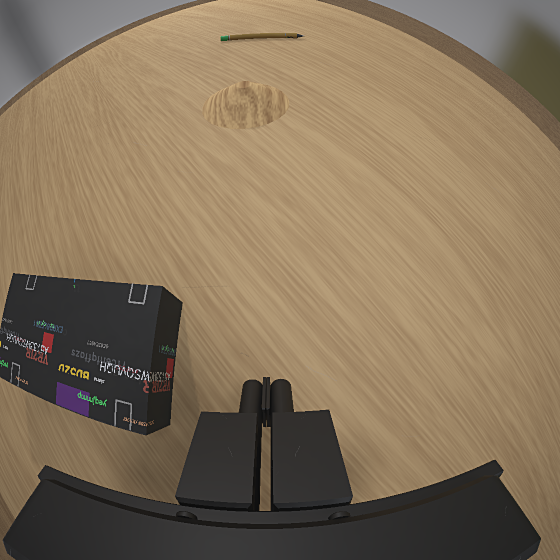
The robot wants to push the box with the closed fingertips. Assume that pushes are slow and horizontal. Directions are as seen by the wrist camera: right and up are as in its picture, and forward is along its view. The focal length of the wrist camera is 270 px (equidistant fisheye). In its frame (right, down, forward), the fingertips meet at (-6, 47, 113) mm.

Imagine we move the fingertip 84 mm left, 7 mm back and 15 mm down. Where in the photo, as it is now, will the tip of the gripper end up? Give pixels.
(103, 402)

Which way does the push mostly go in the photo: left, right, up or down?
left

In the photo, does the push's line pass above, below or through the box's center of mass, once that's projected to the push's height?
Below it

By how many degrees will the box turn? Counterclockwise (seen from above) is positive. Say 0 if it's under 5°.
-17

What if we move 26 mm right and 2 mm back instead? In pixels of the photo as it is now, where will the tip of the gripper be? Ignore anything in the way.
(325, 386)

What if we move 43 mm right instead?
(362, 382)
